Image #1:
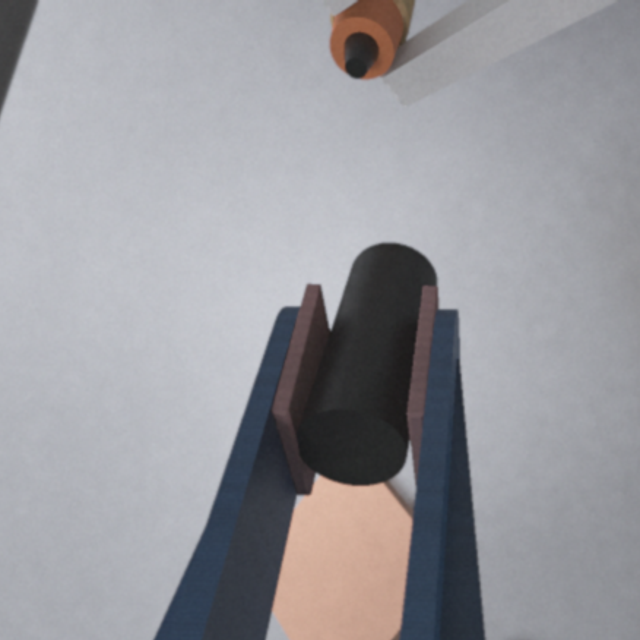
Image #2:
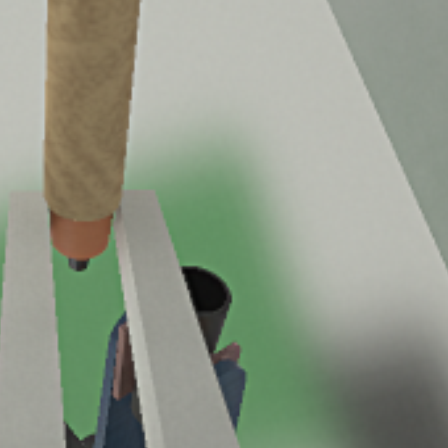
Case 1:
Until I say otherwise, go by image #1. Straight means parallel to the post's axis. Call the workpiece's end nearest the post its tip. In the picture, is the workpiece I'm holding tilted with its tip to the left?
No
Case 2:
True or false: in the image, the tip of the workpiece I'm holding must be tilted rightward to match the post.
False
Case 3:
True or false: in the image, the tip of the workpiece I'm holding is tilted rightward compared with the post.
True
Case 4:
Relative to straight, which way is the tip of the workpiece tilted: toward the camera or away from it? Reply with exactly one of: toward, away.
away
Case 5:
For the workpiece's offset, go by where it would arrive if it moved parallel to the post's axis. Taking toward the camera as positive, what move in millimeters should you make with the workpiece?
27 mm
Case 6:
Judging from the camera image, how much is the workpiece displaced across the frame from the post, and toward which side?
14 mm toward the right
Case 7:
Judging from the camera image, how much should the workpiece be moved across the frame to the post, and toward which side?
14 mm toward the left
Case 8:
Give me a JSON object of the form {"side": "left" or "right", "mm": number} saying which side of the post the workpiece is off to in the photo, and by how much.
{"side": "right", "mm": 14}
